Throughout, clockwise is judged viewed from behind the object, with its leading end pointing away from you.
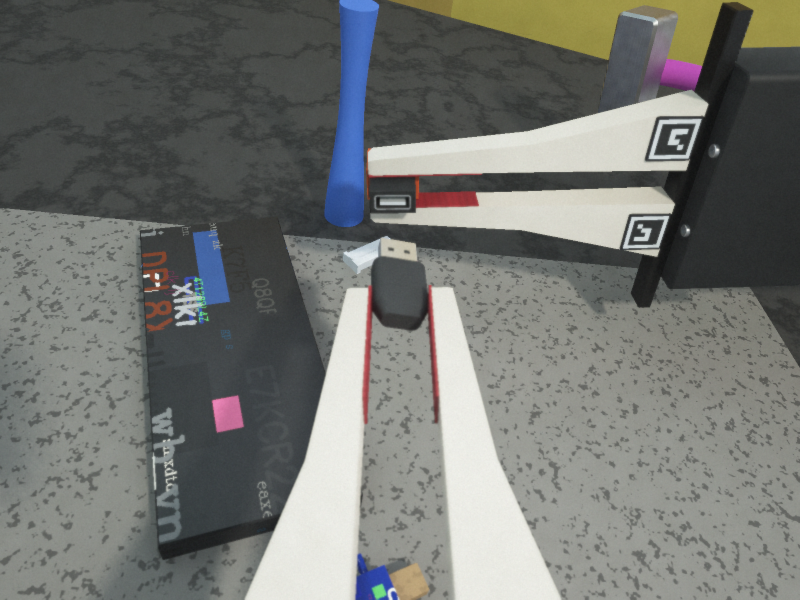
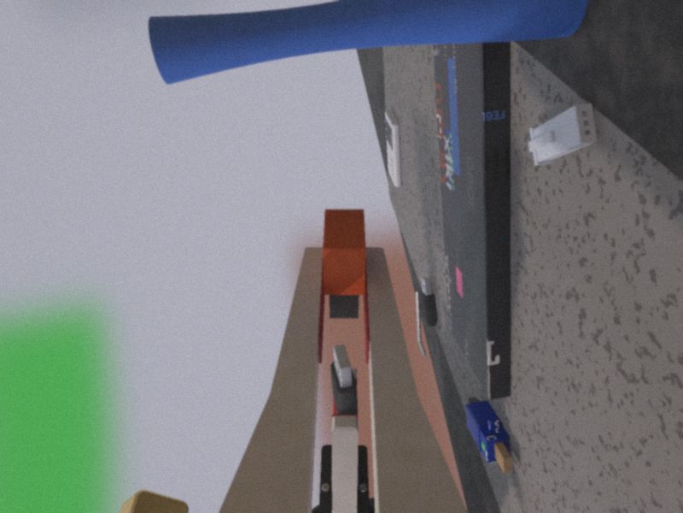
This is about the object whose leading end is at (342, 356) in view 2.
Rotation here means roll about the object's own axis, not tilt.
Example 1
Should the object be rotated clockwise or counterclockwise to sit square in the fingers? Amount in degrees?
Counterclockwise, 14°
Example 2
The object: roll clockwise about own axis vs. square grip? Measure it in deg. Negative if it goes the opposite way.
14
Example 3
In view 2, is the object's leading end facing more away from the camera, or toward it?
Toward
